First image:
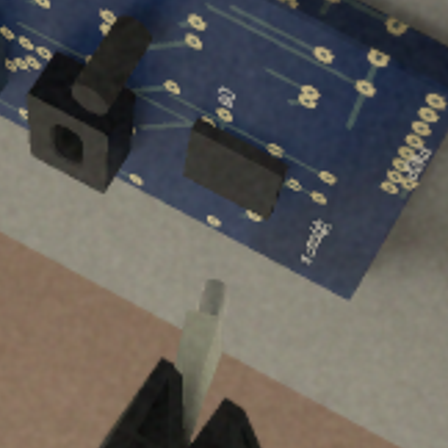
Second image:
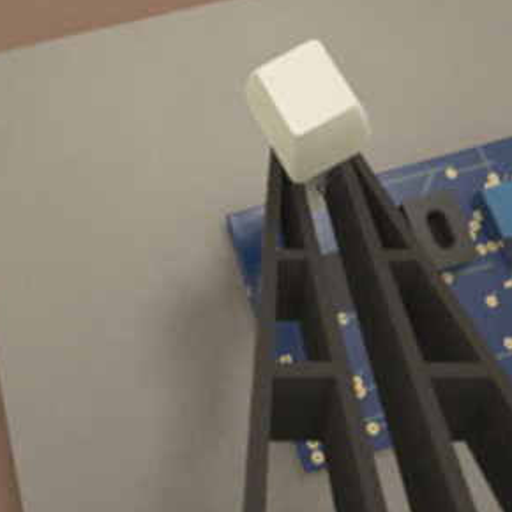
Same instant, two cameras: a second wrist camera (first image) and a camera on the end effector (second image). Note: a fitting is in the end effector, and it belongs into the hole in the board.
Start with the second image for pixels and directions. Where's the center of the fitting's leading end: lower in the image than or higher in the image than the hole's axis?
Higher

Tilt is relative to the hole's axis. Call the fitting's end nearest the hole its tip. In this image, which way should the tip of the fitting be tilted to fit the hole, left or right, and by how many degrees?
Left, 12 degrees

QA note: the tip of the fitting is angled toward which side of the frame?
Right

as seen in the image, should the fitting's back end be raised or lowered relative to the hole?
it should be raised.

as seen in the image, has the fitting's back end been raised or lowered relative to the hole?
it's been lowered.

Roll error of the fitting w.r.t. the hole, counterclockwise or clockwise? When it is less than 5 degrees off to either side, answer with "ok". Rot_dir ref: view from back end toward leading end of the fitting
Counterclockwise

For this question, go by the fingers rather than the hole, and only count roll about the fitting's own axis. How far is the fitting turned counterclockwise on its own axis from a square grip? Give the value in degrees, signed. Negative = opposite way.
+26
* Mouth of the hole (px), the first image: [67, 146]
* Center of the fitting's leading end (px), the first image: [217, 290]
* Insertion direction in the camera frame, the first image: [0.47, -0.84, 0.26]
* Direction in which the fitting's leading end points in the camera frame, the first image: [0.27, -0.92, 0.27]
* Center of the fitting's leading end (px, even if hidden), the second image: [308, 191]
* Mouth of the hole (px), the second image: [440, 229]
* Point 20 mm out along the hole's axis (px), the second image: [488, 199]
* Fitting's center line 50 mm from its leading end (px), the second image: [305, 100]
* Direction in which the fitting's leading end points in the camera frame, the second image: [0.18, 0.32, 0.93]
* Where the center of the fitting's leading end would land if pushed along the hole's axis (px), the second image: [307, 193]
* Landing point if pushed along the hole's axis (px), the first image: [222, 281]
